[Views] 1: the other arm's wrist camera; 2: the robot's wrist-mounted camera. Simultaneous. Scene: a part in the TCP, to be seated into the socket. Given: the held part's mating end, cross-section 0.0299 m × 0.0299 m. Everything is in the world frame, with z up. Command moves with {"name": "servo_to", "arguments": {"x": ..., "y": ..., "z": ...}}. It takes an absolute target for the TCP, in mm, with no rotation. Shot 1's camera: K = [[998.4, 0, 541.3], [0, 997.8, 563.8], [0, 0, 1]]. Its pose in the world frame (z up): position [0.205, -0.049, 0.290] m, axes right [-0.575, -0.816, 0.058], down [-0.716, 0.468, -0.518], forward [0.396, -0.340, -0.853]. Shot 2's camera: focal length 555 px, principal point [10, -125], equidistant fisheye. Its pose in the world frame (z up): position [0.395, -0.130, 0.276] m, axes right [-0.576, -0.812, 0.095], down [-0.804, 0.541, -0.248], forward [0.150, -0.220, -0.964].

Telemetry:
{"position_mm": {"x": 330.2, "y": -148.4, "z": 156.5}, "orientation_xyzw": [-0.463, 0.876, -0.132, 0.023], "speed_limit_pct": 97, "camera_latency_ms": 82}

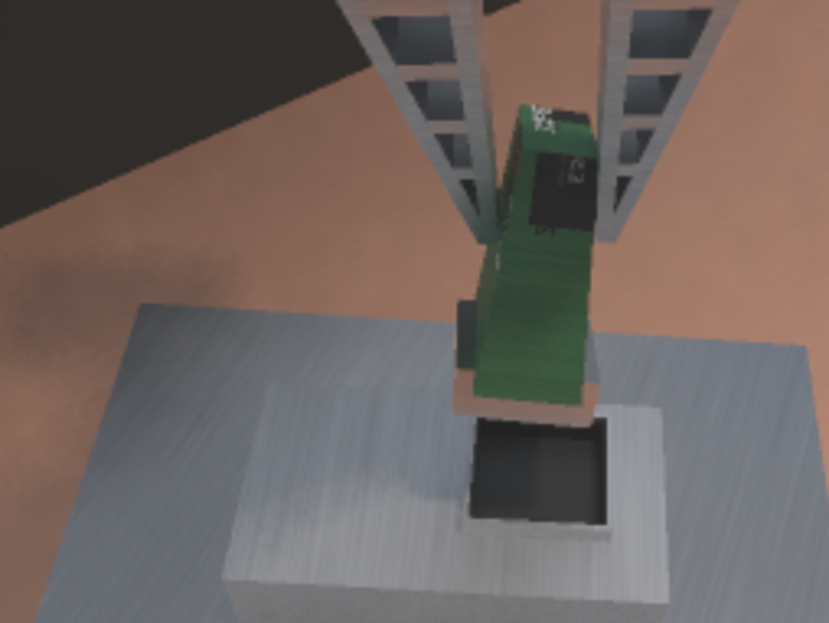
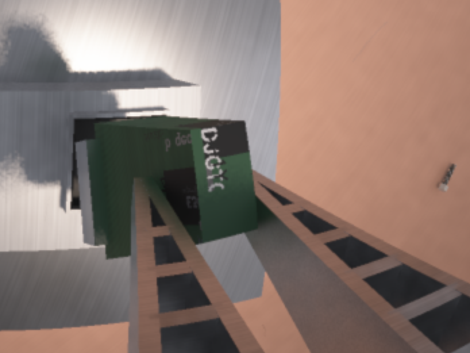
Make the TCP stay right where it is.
{"name": "servo_to", "arguments": {"x": 330.2, "y": -148.4, "z": 156.5}}
